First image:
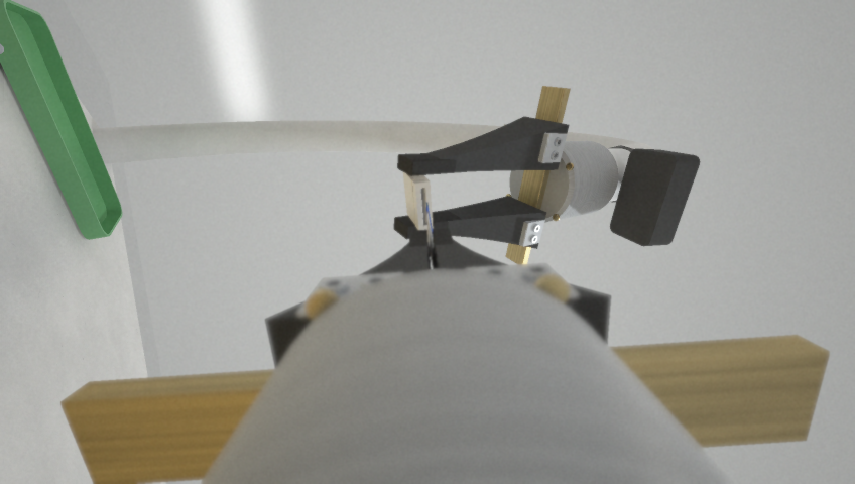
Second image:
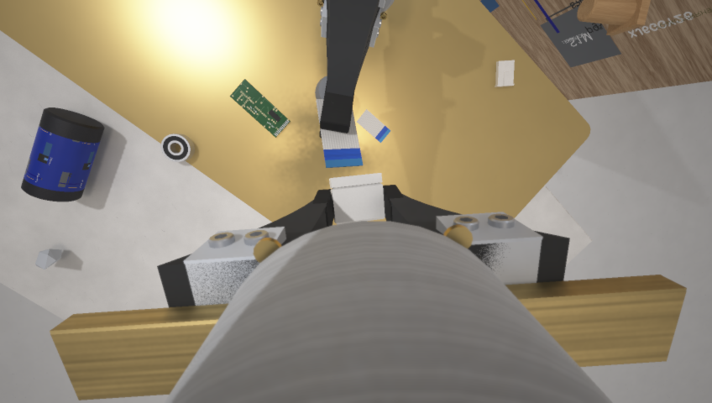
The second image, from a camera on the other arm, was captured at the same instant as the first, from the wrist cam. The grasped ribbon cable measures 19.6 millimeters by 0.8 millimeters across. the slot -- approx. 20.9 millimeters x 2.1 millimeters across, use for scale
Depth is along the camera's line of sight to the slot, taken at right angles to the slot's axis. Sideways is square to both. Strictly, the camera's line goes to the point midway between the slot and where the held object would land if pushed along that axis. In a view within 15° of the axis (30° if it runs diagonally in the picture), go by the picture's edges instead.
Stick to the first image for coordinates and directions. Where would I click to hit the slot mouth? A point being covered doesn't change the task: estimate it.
(424, 207)
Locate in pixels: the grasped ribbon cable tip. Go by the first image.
(429, 219)
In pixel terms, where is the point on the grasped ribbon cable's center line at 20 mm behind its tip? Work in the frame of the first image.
(431, 239)
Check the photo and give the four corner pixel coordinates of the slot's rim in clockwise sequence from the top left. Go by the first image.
(421, 188), (425, 187), (427, 224), (423, 225)
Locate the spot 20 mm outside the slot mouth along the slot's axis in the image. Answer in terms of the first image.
(438, 224)
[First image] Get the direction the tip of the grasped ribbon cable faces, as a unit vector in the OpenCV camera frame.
[-0.02, -0.52, 0.86]
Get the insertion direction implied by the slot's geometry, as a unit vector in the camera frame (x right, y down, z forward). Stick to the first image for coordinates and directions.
[-0.32, -0.47, 0.82]
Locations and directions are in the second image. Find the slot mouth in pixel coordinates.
(355, 175)
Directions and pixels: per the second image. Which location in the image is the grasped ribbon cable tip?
(344, 166)
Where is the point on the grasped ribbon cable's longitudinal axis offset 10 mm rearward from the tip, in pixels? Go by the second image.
(341, 149)
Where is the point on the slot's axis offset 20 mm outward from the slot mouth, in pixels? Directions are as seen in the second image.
(350, 137)
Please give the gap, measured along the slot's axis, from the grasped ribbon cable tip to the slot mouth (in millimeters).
5
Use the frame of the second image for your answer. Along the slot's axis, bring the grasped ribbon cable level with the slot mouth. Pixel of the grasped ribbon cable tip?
(345, 176)
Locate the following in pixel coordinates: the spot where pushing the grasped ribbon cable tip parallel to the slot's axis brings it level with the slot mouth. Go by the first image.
(426, 215)
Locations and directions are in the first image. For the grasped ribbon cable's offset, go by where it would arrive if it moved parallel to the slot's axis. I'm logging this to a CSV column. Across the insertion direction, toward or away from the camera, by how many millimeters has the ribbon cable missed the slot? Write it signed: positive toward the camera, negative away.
-5
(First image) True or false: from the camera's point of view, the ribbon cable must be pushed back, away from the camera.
False
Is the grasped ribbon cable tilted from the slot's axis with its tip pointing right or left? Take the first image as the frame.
Right
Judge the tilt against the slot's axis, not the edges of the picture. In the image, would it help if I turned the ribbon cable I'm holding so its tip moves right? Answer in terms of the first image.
No
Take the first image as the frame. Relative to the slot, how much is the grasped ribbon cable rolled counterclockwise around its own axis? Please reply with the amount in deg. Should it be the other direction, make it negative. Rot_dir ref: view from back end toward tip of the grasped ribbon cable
5.3
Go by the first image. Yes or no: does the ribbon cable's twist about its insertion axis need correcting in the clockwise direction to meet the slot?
Yes
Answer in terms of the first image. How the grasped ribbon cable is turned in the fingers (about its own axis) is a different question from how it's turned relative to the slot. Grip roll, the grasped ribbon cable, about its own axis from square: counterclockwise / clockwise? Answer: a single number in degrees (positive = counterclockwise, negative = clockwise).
5.3
